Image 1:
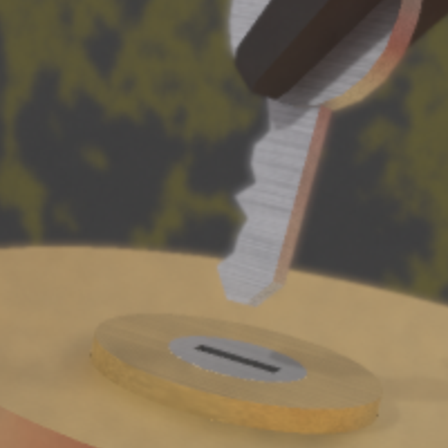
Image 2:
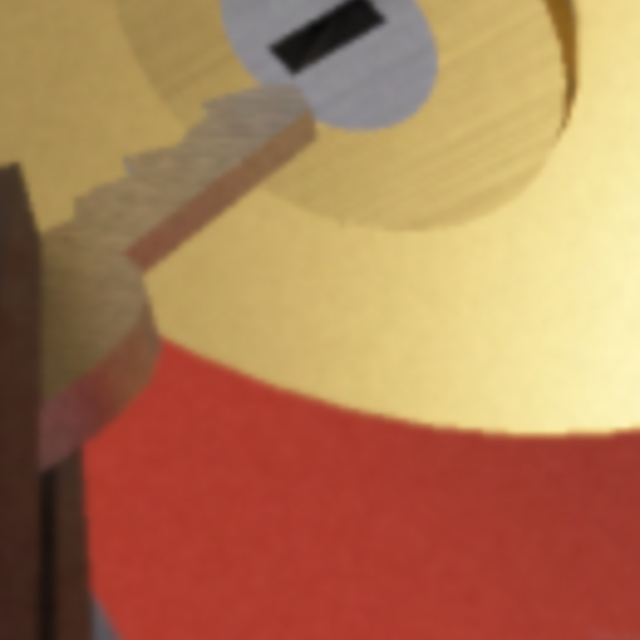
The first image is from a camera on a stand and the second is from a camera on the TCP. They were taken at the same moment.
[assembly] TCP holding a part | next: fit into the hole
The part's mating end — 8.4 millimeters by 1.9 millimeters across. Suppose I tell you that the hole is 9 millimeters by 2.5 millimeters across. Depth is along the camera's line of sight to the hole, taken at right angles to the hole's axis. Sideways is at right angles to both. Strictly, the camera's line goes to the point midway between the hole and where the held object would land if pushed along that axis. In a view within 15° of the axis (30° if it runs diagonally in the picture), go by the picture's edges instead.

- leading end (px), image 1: x=241, y=303
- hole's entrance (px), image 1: x=237, y=359
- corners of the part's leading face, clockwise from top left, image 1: x=226, y=298, x=239, y=302, x=256, y=307, x=244, y=304
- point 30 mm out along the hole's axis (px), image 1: x=292, y=80
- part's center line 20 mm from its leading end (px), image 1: x=292, y=117
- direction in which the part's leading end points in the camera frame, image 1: [-0.26, 0.96, 0.00]
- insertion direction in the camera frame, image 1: [-0.14, 0.97, 0.20]
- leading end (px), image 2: x=284, y=99
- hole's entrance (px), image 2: x=326, y=34
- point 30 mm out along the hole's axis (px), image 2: x=103, y=366
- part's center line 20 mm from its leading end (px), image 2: x=79, y=251
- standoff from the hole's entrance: 0.60 cm
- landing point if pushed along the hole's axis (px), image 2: x=323, y=41
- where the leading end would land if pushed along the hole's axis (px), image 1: x=230, y=357
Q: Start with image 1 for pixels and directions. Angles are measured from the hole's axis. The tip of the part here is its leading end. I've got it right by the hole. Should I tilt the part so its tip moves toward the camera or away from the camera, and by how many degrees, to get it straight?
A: Tip away from the camera, 13°
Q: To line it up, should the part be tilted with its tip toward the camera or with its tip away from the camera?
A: Tilt it 13° with its tip away from the camera.
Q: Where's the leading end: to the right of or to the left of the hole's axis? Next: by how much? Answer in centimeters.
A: left, 0.07 cm
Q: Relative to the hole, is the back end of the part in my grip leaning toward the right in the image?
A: Yes
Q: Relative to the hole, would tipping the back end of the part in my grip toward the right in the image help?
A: No
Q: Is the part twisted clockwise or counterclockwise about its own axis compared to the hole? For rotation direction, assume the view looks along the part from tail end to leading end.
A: clockwise
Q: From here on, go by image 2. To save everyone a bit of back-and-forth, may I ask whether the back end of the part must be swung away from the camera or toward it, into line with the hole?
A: Away
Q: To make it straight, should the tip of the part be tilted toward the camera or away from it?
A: The tip should be tilted 4° toward the camera.
